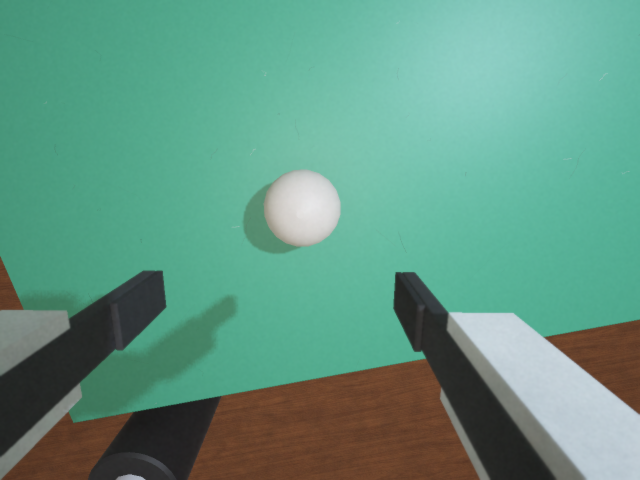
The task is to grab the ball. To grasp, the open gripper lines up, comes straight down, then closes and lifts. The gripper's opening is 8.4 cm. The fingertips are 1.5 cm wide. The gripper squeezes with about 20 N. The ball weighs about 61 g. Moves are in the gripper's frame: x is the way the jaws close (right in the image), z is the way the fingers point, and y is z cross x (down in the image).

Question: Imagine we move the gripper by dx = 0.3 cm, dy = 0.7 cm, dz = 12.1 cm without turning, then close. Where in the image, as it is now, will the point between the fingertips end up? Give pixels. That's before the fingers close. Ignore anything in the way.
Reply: [303, 235]

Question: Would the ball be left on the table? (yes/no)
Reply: yes
